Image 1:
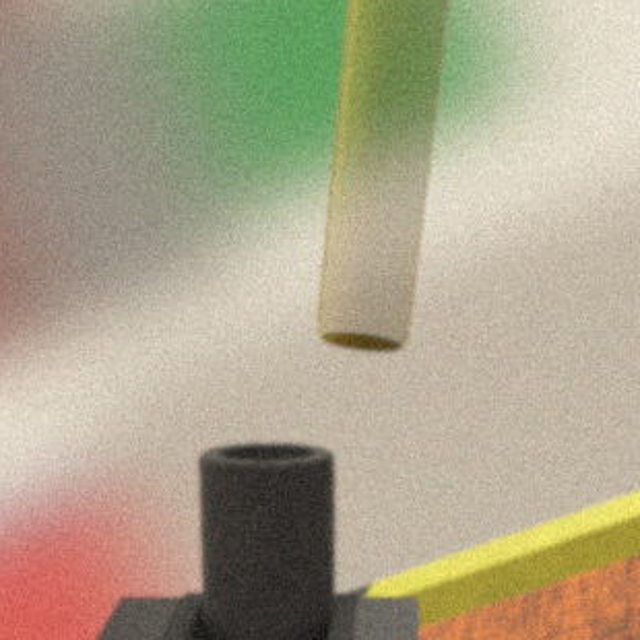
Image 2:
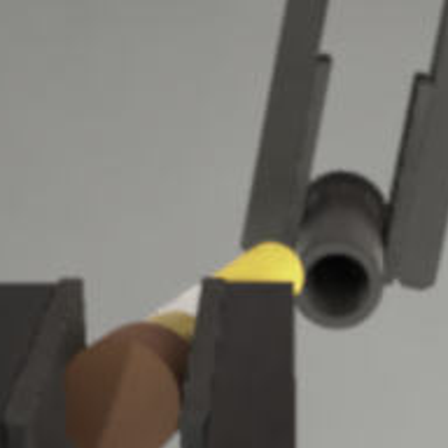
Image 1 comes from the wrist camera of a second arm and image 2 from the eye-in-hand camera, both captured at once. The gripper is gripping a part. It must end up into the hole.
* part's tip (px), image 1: (361, 341)
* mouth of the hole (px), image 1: (266, 452)
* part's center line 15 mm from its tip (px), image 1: (380, 170)
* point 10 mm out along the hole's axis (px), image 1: (264, 345)
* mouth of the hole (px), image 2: (336, 285)
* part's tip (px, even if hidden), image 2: (271, 274)
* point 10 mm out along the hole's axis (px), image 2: (335, 305)
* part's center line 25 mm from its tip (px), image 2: (239, 301)
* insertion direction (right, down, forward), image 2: [0.05, -0.25, 0.97]
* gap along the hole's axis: 0.0106 m
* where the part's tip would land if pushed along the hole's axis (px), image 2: (275, 253)
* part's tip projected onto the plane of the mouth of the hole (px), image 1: (361, 458)
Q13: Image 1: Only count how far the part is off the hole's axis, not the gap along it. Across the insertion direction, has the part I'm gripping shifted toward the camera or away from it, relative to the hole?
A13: It has shifted toward the camera.
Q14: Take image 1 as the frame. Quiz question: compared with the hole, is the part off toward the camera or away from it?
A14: Toward it
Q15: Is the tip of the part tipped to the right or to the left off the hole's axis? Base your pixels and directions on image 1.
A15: left
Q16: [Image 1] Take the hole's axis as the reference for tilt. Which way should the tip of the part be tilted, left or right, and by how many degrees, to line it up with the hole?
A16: Right, 6 degrees
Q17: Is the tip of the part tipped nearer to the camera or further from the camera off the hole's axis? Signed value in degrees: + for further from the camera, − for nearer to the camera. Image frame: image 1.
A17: 7
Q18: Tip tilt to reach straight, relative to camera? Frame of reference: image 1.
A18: 7° toward the camera.
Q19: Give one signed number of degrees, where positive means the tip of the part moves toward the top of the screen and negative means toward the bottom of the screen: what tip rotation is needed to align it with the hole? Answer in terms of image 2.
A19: 8
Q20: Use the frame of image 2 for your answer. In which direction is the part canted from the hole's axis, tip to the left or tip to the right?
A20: right
